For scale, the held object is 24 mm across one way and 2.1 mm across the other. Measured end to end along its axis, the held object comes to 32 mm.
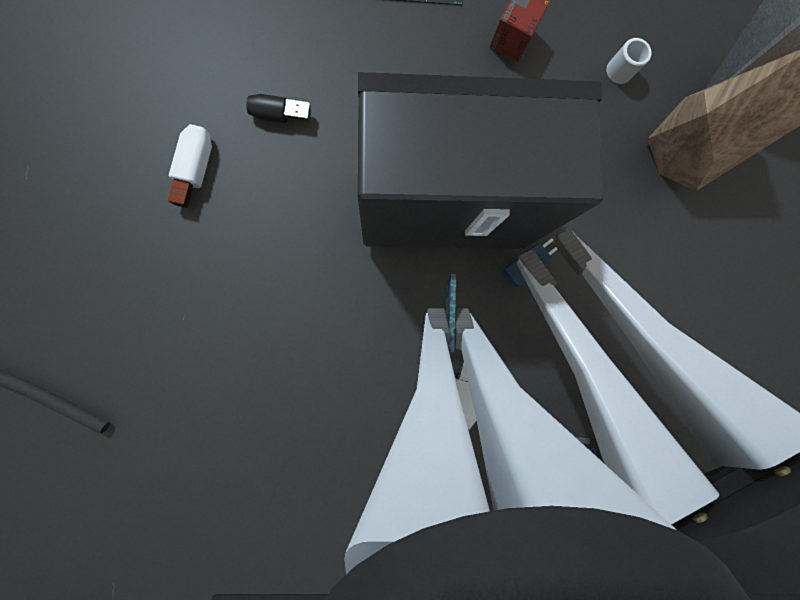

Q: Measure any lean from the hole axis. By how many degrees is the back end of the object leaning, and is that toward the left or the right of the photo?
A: 1.8°, toward the left.
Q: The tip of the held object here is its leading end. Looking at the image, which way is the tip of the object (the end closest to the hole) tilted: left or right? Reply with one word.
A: right
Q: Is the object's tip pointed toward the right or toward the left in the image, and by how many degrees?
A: Toward the right, 1.8°
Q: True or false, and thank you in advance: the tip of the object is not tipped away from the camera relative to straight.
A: False
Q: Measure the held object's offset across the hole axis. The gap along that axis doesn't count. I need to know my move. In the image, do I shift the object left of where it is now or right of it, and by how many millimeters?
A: Right of it, 15 mm
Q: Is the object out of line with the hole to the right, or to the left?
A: left
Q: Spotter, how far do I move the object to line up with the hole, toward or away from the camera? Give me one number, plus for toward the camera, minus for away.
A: +16 mm
